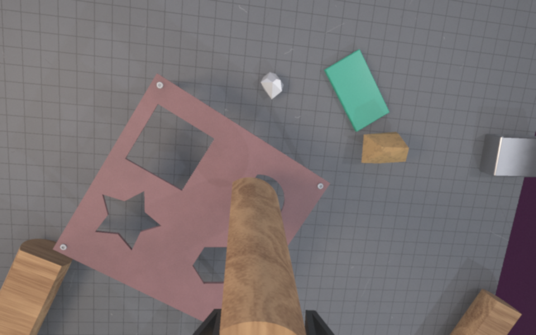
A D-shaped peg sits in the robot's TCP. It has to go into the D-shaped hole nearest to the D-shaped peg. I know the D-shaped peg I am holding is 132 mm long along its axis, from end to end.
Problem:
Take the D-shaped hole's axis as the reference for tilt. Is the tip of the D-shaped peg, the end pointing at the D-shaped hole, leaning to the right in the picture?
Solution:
Yes
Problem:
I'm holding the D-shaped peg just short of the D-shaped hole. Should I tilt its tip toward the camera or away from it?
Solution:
Away from the camera.
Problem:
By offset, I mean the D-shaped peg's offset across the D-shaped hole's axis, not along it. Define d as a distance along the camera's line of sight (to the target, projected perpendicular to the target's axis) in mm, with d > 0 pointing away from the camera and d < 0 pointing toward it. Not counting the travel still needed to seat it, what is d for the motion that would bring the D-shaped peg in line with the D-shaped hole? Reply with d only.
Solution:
7
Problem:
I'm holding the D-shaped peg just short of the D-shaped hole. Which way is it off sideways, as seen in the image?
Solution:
Left.
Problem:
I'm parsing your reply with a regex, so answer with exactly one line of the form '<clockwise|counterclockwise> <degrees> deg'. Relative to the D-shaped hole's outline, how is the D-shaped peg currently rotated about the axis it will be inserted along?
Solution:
counterclockwise 32 deg
